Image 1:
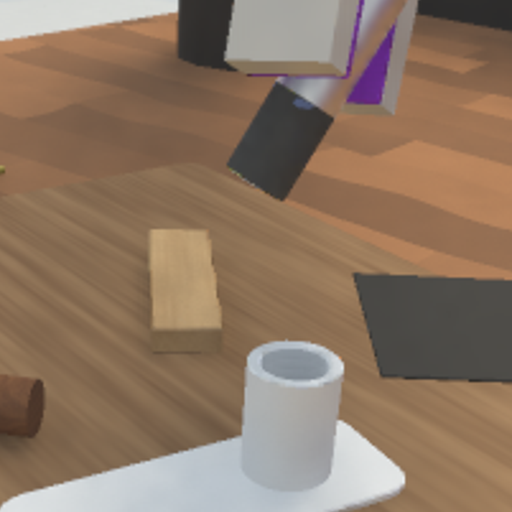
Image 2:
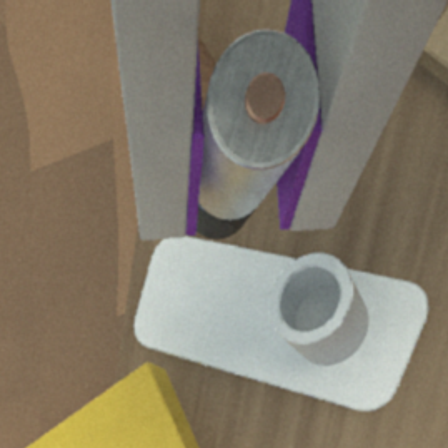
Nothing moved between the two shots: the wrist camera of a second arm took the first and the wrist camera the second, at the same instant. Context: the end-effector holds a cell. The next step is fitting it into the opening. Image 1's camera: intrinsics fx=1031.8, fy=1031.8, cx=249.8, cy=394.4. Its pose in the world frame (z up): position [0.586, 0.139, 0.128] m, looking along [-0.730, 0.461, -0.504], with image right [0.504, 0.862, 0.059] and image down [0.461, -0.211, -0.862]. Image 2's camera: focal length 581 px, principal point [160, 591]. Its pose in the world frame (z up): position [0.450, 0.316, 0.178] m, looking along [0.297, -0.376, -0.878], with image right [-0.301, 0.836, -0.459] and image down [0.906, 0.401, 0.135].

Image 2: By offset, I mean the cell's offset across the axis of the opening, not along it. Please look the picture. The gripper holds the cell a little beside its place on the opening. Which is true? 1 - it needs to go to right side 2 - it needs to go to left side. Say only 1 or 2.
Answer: 1
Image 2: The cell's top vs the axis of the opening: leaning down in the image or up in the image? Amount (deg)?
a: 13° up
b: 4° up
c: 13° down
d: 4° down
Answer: c
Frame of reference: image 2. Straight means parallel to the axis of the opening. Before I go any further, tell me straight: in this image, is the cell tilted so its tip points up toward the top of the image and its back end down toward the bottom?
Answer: Yes
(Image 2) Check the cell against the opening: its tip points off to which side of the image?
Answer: Left
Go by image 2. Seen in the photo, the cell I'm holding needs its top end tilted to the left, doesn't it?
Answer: Yes
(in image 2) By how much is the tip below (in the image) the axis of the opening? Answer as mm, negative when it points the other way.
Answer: -8
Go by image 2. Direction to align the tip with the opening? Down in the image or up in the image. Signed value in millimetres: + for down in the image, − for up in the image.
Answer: 8
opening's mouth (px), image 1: [295, 362]
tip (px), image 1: [254, 184]
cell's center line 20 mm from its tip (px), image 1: [305, 99]
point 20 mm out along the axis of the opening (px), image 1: [302, 283]
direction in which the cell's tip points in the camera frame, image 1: [-0.53, 0.82, 0.23]
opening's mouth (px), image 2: [308, 298]
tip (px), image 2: [217, 199]
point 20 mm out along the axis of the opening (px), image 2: [288, 272]
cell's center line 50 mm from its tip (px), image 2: [263, 100]
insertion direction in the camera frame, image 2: [0.46, -0.13, 0.88]
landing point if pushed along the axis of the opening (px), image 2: [276, 271]
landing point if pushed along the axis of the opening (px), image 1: [243, 362]
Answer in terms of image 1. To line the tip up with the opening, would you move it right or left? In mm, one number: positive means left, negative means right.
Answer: -12
